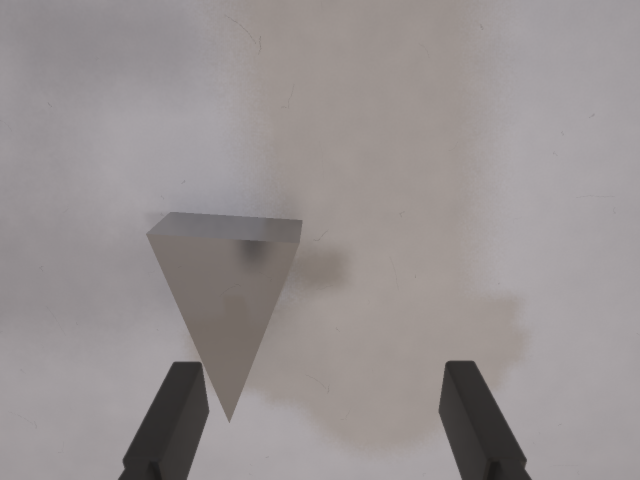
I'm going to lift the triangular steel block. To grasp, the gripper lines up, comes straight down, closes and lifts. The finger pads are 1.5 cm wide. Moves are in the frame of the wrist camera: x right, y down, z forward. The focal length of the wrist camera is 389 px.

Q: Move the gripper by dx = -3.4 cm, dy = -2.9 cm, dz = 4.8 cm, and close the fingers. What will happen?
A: It's held firmly, and lifts cleanly.
